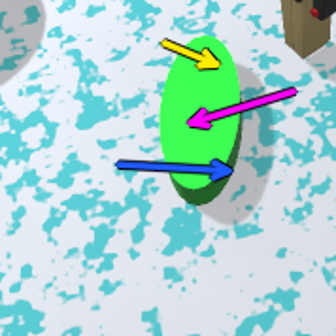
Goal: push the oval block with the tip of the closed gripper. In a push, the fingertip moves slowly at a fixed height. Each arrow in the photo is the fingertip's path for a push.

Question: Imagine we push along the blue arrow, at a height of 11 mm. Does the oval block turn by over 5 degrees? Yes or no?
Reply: Yes
